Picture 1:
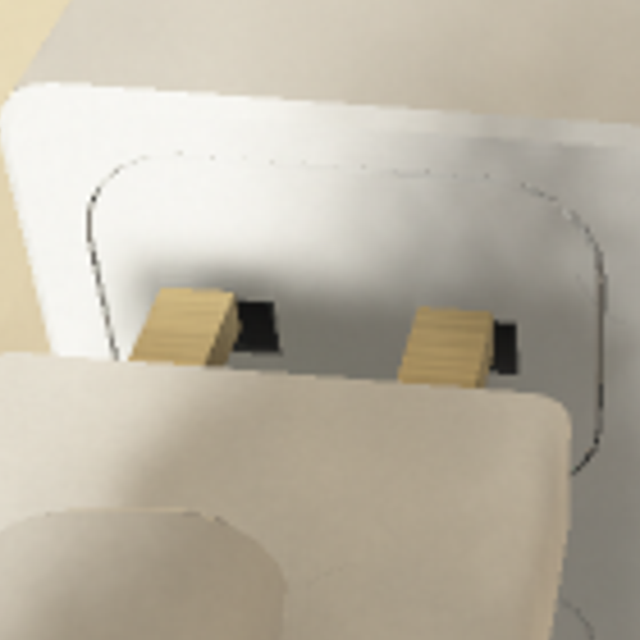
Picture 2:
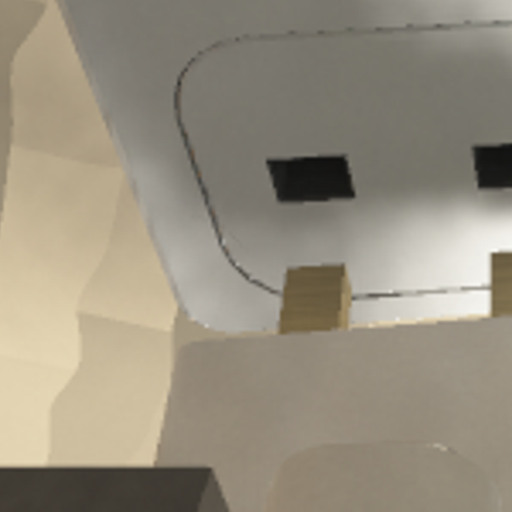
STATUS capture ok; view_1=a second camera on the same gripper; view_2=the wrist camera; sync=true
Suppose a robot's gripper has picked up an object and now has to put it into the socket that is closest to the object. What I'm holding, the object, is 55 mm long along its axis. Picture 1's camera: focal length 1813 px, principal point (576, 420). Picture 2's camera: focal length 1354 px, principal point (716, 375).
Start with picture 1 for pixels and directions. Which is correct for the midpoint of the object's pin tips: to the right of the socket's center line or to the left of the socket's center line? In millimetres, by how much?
Left, 2.4 mm

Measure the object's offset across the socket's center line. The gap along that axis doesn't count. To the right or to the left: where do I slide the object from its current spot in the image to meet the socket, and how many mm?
To the right, 2.4 mm

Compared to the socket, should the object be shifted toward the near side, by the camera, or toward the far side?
Toward the far side, 7.7 mm.

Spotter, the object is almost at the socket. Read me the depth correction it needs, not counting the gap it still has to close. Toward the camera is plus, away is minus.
-7.7 mm

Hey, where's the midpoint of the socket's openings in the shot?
(350, 335)

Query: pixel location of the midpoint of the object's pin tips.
(329, 314)

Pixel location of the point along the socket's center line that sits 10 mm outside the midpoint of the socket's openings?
(326, 409)

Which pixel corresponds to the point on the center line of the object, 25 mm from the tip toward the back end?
(256, 524)

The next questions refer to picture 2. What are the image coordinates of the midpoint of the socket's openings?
(413, 172)

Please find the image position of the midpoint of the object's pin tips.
(420, 268)

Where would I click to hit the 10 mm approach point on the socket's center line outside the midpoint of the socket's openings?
(410, 232)

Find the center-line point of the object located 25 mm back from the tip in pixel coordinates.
(413, 439)

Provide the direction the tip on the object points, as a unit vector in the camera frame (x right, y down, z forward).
[-0.12, -0.73, 0.67]

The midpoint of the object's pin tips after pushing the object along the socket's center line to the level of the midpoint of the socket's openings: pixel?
(422, 227)

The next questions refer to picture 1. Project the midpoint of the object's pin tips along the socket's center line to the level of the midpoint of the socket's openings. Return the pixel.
(346, 265)
